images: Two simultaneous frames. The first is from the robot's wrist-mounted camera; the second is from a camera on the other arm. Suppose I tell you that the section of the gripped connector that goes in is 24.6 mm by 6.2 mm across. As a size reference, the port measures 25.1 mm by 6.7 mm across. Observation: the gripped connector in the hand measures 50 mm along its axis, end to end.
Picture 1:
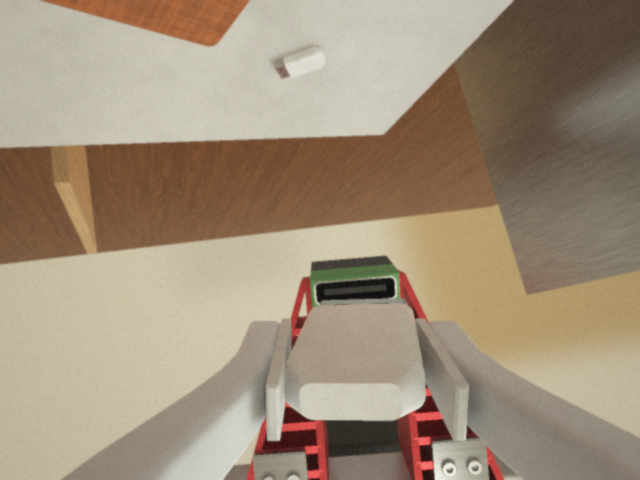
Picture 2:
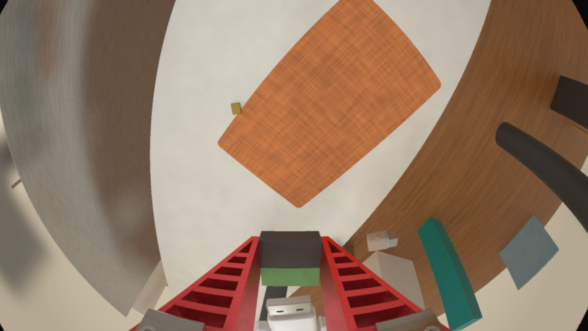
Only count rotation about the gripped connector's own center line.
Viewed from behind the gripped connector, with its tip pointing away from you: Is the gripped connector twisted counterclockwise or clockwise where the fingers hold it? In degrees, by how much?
counterclockwise, 4.3°

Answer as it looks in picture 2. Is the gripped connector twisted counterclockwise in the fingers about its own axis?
no

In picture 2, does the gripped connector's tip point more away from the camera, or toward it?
toward
